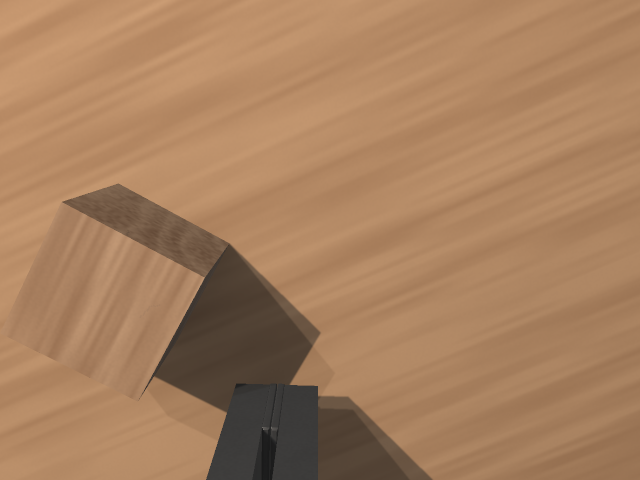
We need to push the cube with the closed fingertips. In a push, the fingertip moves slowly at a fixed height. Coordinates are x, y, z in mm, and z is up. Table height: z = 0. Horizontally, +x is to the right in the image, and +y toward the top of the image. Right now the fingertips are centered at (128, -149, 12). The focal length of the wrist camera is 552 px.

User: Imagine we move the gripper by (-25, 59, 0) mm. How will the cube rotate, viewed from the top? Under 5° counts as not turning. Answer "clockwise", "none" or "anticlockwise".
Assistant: anticlockwise

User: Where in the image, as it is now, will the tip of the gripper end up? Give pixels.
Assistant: (182, 217)

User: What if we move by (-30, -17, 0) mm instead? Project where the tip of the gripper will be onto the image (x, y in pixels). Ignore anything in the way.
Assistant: (181, 460)

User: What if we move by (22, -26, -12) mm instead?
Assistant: (345, 464)
